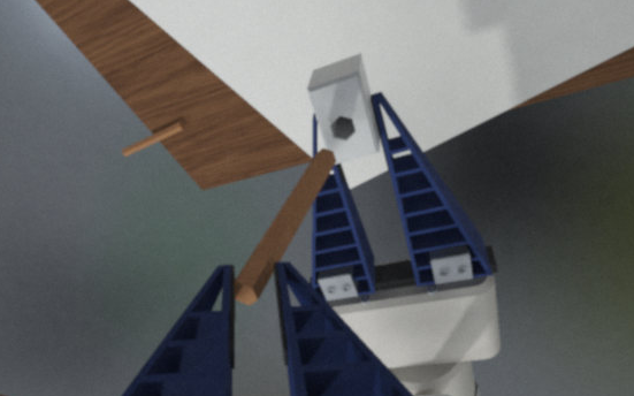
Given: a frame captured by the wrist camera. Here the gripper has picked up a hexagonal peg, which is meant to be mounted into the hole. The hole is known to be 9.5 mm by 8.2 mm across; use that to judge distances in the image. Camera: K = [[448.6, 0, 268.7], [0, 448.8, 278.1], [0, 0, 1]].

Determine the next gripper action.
Tilt the hexagonal peg's rear end 11.3 deg right and 3.6 deg toward the camera, pivoting on its tip. Move the hexagonal peg 4 mm right and 8 mm toward the camera. Then slide it straight in.
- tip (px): (325, 158)
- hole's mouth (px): (343, 128)
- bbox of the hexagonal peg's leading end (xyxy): [316, 148, 336, 167]
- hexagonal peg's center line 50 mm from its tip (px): (277, 237)
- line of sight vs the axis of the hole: 22.8 deg
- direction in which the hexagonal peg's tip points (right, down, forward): [0.37, -0.65, 0.66]
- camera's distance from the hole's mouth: 18.0 cm
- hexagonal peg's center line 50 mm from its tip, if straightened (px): (311, 236)
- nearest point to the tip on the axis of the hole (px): (341, 138)
